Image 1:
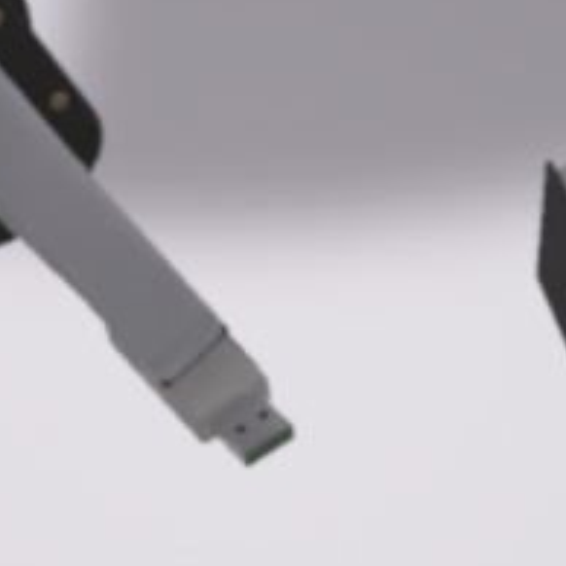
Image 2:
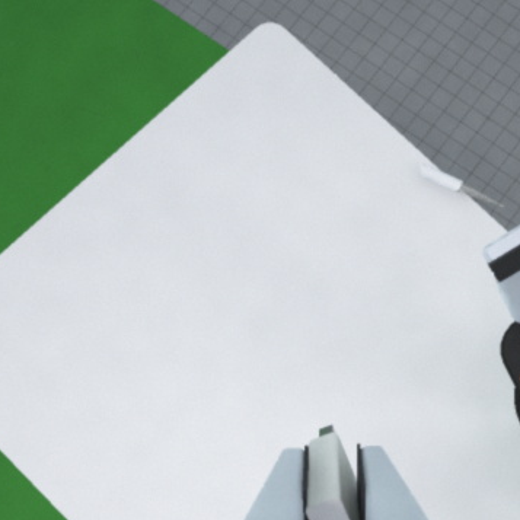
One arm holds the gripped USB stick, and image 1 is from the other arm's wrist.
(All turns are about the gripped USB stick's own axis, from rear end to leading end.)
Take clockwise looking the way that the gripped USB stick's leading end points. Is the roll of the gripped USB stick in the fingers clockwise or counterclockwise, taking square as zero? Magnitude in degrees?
counterclockwise, 19°
